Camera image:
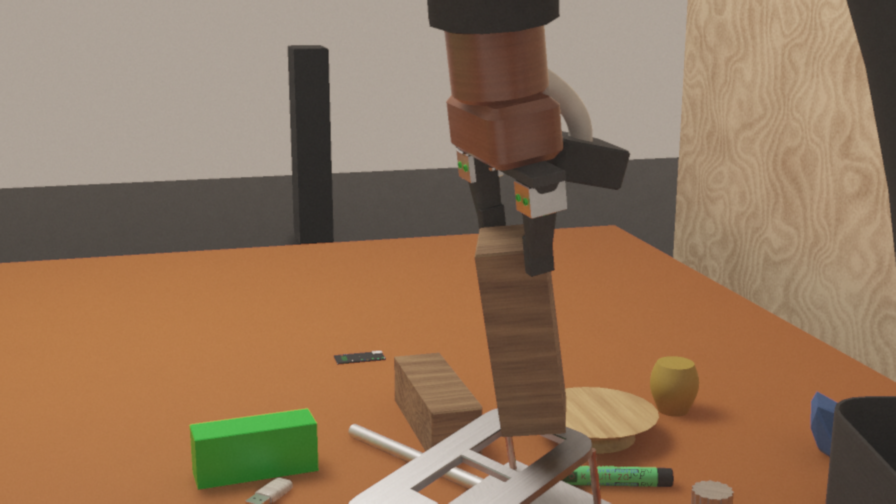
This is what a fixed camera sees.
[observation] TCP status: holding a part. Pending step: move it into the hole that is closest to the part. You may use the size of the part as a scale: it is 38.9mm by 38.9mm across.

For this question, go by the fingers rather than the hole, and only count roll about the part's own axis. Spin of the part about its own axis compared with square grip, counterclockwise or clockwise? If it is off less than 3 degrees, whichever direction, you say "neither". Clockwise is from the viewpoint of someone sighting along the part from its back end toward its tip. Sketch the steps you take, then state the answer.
Across its tip, its midline runs from (505, 420) to (564, 416)
Square in the fingers, that would run from (508, 428) to (560, 408)
So it's rolled about 30° clockwise
Answer: Clockwise
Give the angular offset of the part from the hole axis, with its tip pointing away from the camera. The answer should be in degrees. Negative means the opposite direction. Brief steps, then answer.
If it were straight, the part would be seen about 58° from end-on
It's seen about 56° from end-on
Its back end leans 58 - 56 = 2° closer to the camera, so its tip points farther from the camera
Answer: 2
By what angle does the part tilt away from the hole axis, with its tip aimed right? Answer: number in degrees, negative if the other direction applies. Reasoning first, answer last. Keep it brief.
Tip at (534, 418)
50 mm back along its center line: (525, 348)
If it were straight, that would be at (525, 347)
The difference has a component of 0.1 px left
At about 1.67 px/mm, that's 0.1 / 1.67 = 0.1 mm
Its back end leans asin(0.1 / 50) = 0° that way
Answer: 0
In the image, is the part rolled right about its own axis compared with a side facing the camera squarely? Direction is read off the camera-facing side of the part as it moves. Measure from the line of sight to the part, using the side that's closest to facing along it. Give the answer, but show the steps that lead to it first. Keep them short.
Across its tip, its midline runs from (505, 420) to (564, 416)
Square to the camera, that would run from (505, 421) to (564, 414)
So it's rolled about 6° left
Answer: No
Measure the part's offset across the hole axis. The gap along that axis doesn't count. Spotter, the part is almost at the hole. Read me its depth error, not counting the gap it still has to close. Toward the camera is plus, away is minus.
-11.2 mm
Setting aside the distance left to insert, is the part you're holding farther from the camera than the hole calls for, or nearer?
Farther
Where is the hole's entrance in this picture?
(517, 444)
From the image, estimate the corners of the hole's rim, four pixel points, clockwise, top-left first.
(470, 449), (516, 418), (565, 438), (519, 471)
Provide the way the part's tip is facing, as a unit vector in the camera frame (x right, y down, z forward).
[0.15, 0.90, 0.41]
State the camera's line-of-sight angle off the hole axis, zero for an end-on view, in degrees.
57
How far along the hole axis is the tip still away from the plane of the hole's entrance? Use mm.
9.7 mm
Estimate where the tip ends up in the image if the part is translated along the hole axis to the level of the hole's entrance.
(536, 431)
